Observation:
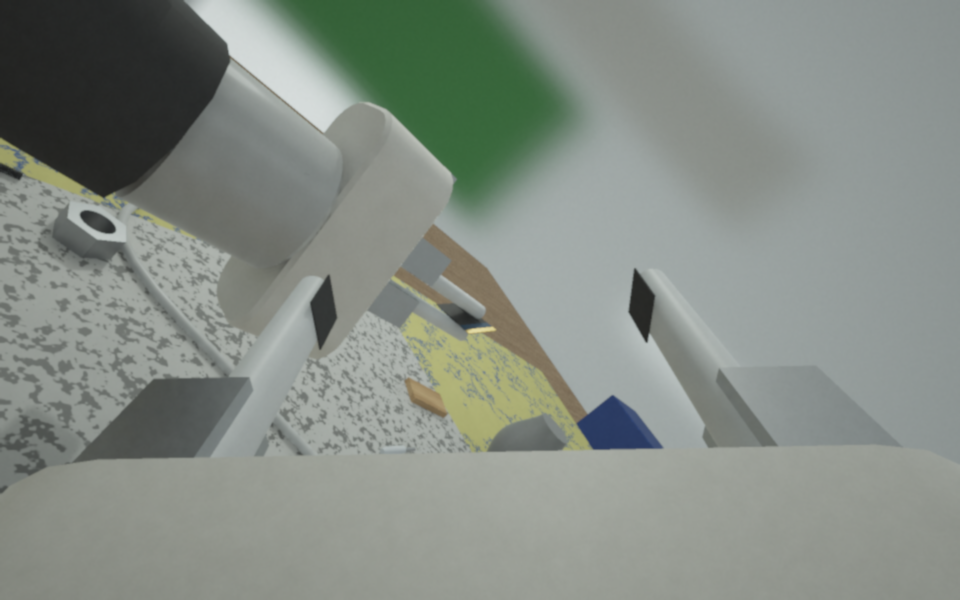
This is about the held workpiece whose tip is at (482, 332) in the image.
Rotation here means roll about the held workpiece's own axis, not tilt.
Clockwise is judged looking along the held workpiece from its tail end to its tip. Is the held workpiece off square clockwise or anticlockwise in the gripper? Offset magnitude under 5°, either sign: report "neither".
Clockwise

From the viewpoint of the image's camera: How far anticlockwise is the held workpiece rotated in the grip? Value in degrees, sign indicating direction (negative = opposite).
30

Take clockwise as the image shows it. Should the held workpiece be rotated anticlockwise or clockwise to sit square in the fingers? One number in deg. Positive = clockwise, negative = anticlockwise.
30
